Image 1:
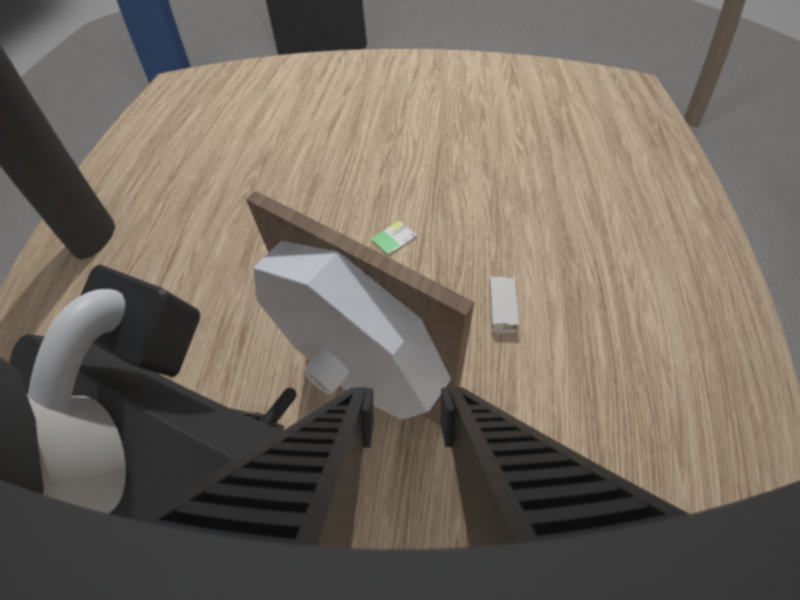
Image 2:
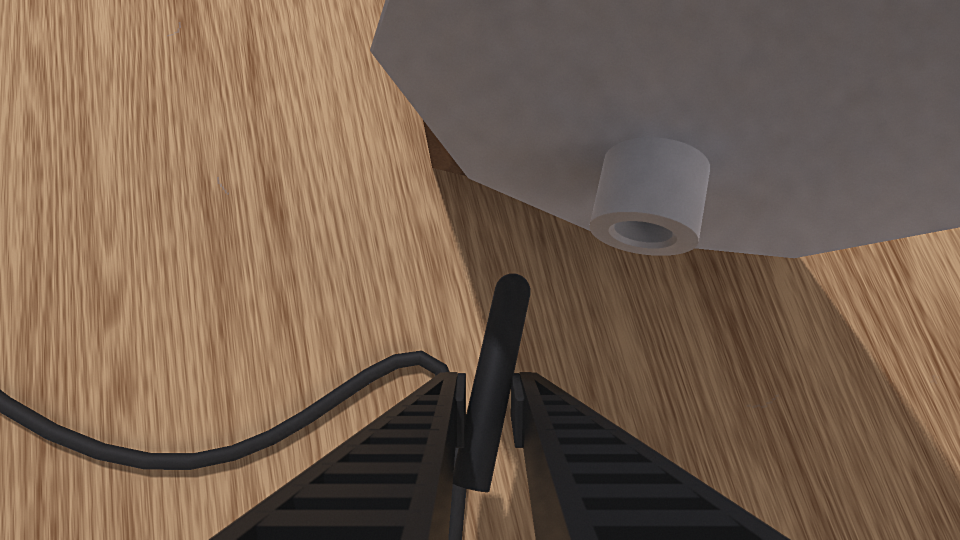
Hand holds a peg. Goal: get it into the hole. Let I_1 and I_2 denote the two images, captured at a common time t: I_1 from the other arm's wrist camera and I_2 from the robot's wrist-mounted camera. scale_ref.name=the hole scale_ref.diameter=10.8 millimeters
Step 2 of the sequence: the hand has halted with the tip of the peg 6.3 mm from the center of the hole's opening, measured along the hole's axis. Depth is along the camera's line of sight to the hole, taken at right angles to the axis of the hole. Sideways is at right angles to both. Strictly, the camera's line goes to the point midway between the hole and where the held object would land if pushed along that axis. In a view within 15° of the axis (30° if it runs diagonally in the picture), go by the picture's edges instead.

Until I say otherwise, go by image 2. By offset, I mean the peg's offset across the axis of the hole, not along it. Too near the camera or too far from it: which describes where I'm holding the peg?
Too far from it.
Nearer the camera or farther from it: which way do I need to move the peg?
Nearer the camera.
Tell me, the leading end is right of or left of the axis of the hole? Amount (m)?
left, 0.0240 m
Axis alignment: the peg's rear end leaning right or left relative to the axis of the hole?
right
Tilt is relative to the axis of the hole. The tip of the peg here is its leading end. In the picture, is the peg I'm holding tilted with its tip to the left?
Yes
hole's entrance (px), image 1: (317, 382)
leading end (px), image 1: (294, 389)
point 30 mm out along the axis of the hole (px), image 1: (281, 425)
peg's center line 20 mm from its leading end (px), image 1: (274, 414)
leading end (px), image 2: (516, 274)
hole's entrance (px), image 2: (642, 235)
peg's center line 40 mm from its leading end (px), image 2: (479, 444)
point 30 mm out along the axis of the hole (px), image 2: (612, 390)
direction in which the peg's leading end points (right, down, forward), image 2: [0.22, -0.94, 0.26]
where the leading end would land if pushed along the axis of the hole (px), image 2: (522, 250)
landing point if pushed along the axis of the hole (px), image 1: (300, 381)
